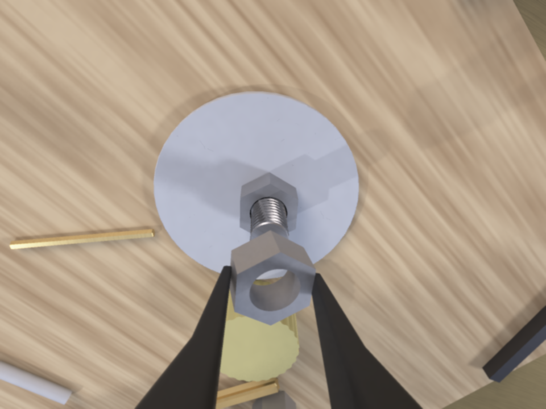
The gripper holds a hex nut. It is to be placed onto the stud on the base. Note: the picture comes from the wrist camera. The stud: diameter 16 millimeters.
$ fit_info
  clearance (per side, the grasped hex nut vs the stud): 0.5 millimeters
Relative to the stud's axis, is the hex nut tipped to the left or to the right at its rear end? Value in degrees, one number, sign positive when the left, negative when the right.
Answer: -12

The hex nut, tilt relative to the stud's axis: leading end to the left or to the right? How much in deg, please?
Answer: 12° left

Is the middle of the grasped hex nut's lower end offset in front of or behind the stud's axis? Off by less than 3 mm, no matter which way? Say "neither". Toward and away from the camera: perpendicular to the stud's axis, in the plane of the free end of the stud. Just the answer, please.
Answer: neither
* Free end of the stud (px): (269, 239)
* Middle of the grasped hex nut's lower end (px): (266, 266)
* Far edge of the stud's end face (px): (269, 254)
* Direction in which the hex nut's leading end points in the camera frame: [-0.23, -0.44, 0.87]
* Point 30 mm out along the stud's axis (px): (271, 288)

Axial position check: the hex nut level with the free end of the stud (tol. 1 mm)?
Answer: No
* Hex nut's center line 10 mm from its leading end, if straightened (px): (266, 284)
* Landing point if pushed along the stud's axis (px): (265, 239)
